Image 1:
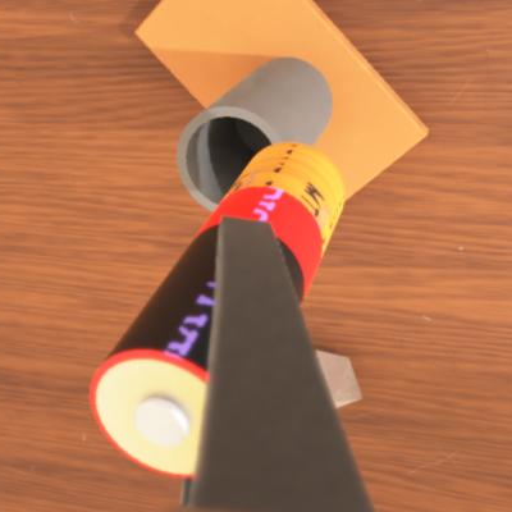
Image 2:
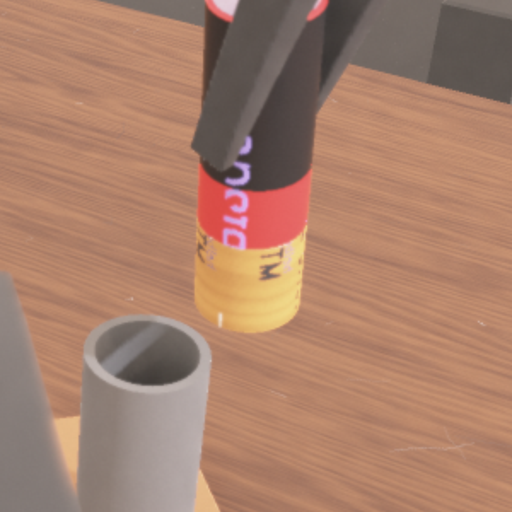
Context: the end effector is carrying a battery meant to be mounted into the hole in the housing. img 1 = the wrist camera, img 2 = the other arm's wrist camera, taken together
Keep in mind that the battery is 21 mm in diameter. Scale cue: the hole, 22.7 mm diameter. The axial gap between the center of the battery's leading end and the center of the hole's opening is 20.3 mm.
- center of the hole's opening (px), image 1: (231, 163)
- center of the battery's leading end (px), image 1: (294, 189)
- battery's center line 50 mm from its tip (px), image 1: (213, 330)
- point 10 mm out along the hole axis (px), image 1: (217, 177)
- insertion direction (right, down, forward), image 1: [0.30, -0.41, 0.86]
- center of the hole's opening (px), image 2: (147, 352)
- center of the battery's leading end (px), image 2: (246, 300)
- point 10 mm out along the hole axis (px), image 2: (150, 315)
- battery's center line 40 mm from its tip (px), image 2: (257, 136)
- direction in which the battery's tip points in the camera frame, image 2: [0.07, 0.78, 0.62]
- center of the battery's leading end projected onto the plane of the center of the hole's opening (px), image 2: (236, 377)
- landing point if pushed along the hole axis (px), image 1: (314, 158)

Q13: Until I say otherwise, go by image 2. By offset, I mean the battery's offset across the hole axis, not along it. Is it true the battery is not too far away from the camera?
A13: Yes

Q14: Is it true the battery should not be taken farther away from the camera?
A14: No

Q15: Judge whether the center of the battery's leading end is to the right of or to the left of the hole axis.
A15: right

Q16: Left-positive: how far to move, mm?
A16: 19.2 mm

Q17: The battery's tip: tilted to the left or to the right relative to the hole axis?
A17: right

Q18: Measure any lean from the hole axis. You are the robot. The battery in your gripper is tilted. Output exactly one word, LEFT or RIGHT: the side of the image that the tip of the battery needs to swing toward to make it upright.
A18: LEFT

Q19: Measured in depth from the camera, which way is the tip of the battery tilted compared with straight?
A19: Away from the camera

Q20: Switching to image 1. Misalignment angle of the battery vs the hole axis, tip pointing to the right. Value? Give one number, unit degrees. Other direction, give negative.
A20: 1
